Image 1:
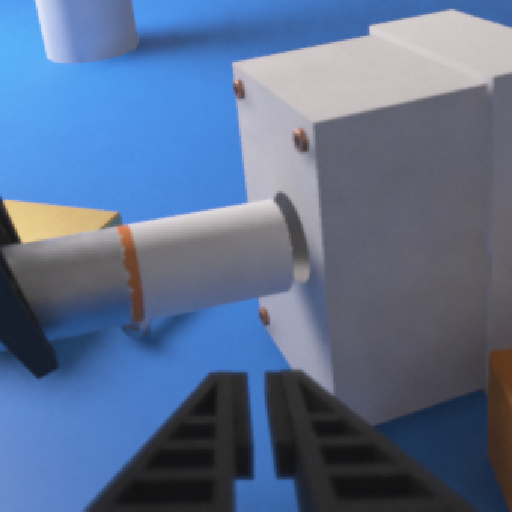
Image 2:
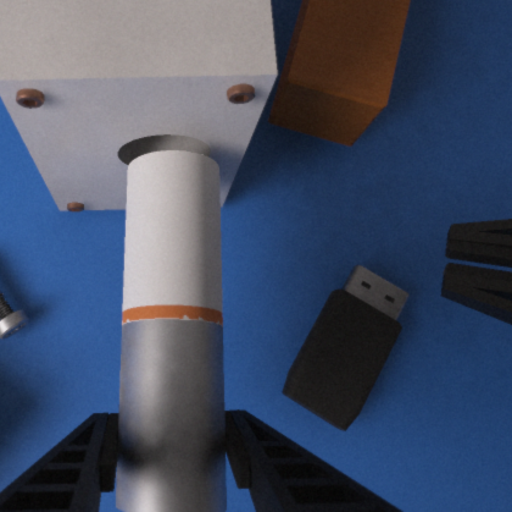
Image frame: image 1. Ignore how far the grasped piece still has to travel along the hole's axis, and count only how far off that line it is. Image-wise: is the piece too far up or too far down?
Too far down

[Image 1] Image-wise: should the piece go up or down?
Up

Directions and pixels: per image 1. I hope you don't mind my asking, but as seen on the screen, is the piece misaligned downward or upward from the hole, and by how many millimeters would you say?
Downward, 1.1 mm

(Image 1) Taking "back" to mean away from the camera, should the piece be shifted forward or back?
back

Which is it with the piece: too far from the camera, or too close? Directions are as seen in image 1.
Too close to the camera, 1.7 mm.

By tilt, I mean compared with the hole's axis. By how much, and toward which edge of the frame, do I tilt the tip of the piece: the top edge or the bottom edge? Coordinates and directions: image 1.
4° toward the top edge

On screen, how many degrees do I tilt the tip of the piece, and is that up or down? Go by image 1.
4°, up
